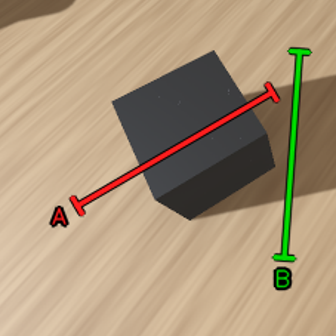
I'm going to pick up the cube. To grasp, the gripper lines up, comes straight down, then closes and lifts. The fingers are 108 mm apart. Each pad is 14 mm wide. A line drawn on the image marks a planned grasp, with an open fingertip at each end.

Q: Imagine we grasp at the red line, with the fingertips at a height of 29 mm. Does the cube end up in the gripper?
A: Yes.
